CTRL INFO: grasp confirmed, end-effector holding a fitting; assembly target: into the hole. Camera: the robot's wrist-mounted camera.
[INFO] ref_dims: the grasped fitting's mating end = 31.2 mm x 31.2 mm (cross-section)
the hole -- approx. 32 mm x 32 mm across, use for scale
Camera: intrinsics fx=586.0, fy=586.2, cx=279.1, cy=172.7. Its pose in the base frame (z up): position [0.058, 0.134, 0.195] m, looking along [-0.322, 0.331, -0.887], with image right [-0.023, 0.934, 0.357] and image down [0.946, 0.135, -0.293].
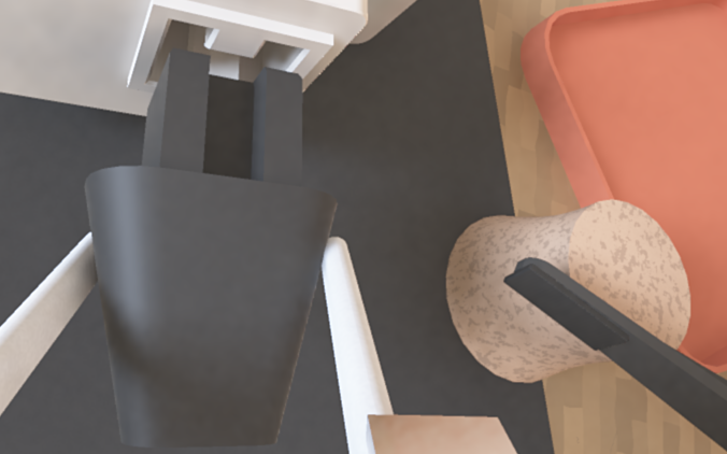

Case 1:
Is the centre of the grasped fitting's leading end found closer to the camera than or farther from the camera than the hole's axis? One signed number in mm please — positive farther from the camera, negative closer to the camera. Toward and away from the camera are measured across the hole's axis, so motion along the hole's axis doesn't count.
-0.2
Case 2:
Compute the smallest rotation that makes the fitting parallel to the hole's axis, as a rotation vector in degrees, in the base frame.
[0, 0, 0]
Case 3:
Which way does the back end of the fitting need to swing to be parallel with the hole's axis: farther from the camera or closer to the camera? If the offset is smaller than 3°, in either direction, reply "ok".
ok
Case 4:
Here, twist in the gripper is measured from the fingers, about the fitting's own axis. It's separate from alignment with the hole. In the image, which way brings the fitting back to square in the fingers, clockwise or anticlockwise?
anticlockwise
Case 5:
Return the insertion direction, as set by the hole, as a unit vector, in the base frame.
[-1.00, 0.00, 0.00]
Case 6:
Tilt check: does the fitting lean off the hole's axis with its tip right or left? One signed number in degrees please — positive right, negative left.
0
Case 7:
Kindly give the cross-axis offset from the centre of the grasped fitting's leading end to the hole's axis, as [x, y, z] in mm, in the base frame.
[0.0, 0.1, -0.2]
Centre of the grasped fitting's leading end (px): (220, 88)
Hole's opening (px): (222, 68)
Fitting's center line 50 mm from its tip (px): (208, 290)
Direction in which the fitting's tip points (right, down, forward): [0.02, -0.95, 0.33]
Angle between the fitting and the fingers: 57°
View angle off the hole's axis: 61°
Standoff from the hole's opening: 5.9 mm
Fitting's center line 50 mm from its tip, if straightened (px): (208, 290)
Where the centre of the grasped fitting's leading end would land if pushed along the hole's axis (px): (222, 67)
